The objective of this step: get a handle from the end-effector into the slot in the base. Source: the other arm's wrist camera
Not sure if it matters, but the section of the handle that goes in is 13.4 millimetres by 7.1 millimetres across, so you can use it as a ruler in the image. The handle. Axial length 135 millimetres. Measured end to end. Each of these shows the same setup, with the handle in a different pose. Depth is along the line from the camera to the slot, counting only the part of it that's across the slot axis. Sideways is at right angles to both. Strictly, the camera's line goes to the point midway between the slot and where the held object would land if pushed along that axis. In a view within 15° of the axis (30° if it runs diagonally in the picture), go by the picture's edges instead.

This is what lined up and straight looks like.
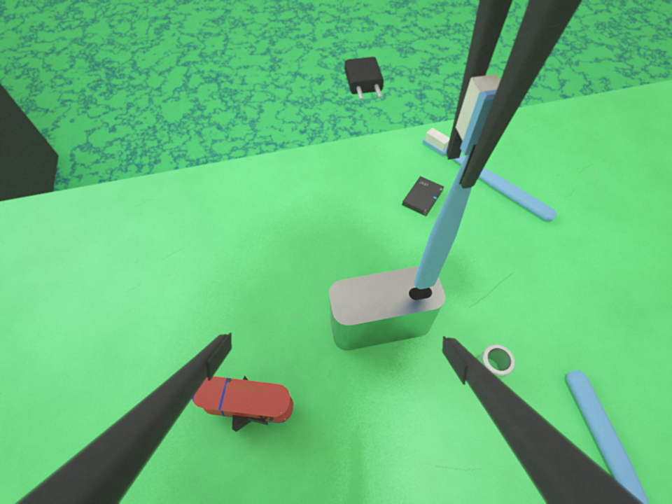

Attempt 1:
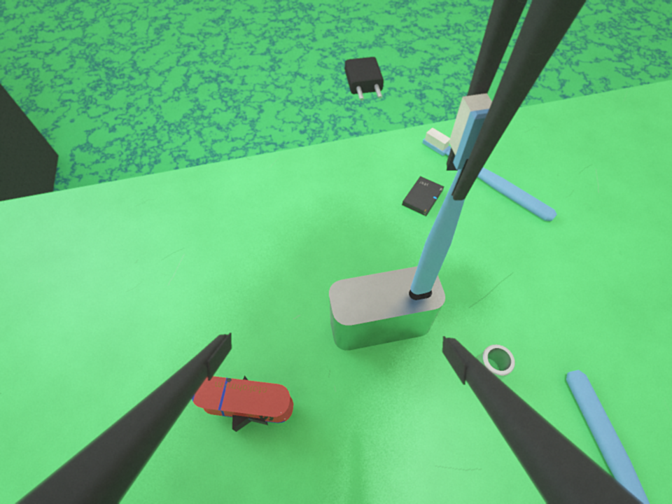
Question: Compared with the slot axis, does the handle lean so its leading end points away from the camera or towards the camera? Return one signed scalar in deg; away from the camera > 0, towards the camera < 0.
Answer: 0

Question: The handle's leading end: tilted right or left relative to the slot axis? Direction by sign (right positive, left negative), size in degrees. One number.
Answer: 0

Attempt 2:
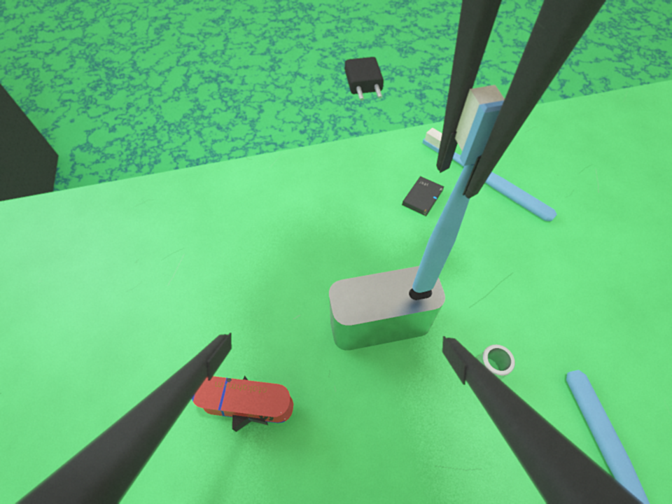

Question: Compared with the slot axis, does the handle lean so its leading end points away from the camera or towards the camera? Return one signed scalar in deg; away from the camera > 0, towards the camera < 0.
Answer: 1

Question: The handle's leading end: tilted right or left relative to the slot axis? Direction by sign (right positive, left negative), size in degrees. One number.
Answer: -1

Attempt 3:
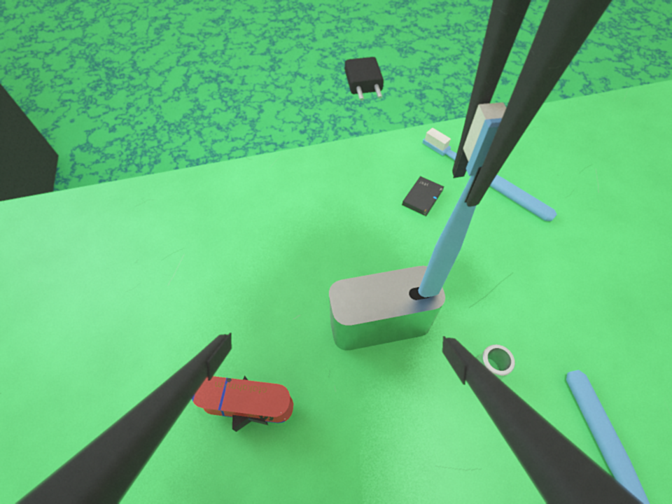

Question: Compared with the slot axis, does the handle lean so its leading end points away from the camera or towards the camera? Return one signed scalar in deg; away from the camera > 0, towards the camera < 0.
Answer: 0

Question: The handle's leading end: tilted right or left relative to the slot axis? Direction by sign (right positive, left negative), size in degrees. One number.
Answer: 0
